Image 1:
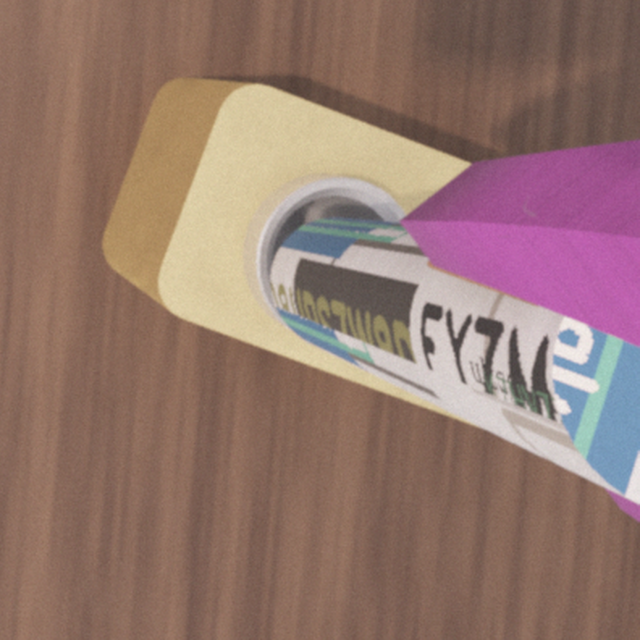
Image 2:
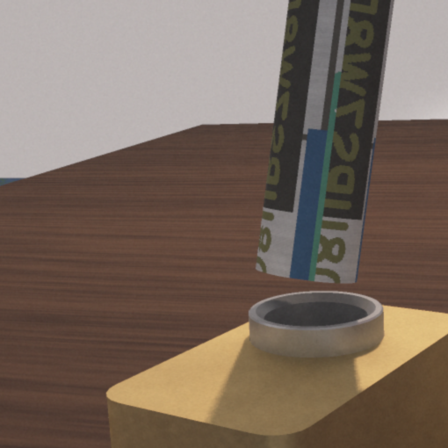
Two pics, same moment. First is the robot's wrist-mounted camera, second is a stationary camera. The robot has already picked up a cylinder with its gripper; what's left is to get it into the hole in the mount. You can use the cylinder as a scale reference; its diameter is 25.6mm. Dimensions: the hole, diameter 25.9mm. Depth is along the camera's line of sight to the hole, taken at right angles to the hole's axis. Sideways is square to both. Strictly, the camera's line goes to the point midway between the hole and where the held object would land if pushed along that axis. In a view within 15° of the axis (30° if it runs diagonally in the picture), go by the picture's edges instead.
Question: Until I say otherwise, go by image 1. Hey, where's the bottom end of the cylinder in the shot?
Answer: [339, 284]

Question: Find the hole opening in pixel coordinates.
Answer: [339, 261]

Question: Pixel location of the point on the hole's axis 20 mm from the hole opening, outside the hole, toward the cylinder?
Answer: [394, 284]

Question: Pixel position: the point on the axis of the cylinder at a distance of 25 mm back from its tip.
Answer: [386, 297]

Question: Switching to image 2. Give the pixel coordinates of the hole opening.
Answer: [315, 308]

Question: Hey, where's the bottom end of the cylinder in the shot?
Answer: [306, 274]

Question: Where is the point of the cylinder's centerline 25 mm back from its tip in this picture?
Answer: [318, 175]

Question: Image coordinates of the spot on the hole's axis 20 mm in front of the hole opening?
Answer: [312, 229]

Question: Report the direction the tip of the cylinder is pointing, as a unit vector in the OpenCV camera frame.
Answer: [-0.12, 0.99, 0.09]

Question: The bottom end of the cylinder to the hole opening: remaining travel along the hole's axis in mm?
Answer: 7.7 mm

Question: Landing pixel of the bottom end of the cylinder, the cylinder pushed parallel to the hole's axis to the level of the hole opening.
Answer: [307, 303]

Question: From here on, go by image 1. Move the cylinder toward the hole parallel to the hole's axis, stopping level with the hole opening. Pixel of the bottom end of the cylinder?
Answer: [320, 275]

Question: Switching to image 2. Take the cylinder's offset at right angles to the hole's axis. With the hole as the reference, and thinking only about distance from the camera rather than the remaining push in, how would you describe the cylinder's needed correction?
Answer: Closer to the camera

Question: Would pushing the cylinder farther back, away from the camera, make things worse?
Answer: Yes

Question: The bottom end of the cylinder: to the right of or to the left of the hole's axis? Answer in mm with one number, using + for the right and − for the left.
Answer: -2.0

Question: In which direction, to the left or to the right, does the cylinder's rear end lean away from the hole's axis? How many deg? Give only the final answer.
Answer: 10° right

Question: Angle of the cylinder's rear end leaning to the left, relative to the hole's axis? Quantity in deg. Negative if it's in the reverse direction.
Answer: -10

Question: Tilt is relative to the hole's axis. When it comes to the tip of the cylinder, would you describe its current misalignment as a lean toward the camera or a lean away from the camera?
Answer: Toward
